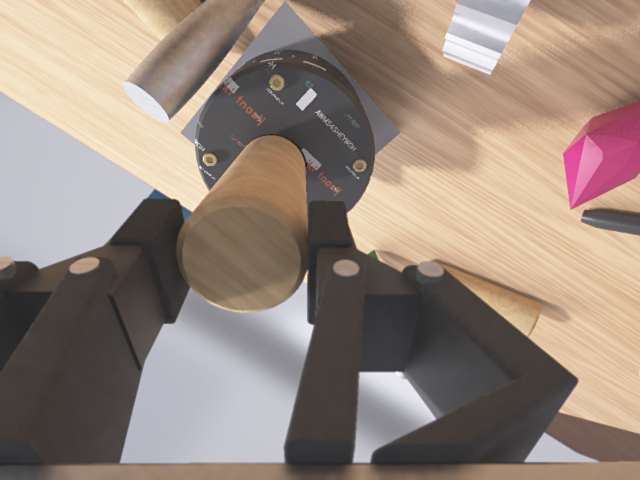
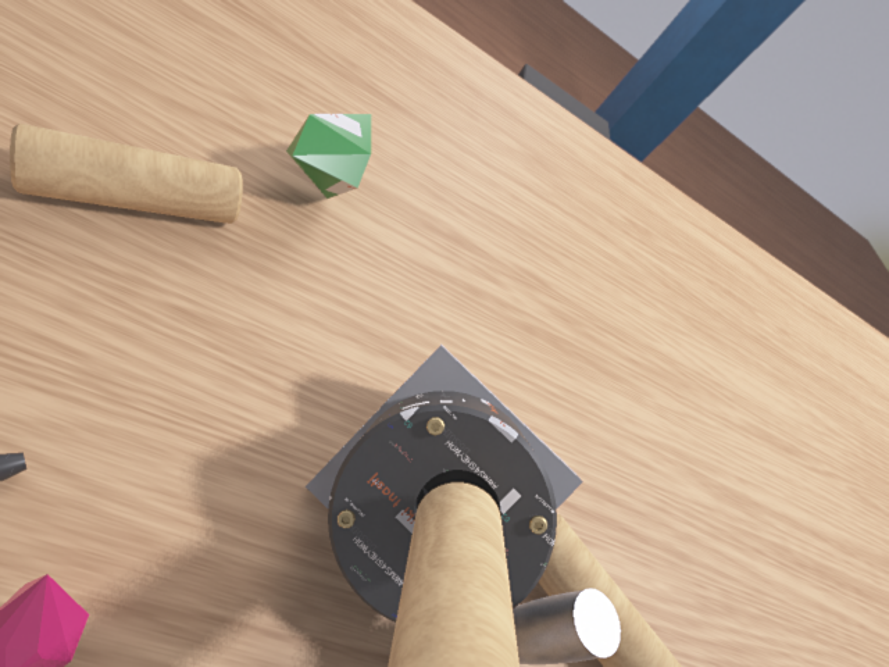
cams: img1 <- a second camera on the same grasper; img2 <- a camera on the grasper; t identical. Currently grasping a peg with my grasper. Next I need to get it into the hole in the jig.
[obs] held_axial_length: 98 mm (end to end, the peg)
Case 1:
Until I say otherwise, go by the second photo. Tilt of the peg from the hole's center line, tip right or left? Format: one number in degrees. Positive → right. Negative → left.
+2

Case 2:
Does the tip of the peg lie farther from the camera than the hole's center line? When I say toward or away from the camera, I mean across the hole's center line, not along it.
yes

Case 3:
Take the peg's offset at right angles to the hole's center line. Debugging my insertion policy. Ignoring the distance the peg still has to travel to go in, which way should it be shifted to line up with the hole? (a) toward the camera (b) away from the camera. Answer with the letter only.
a

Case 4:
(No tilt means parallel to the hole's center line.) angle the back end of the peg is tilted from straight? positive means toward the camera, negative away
-10°
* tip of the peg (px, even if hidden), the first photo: (272, 168)
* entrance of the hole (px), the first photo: (273, 167)
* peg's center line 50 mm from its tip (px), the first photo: (262, 200)
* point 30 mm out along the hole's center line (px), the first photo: (267, 194)
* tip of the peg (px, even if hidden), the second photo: (458, 519)
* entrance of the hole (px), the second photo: (457, 513)
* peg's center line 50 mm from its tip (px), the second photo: (455, 618)
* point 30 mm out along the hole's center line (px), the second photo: (458, 547)
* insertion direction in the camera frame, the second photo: [0.01, -0.01, 1.00]
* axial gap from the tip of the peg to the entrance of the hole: 3.9 mm
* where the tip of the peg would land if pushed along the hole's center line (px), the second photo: (458, 515)
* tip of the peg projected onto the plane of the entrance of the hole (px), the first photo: (273, 165)
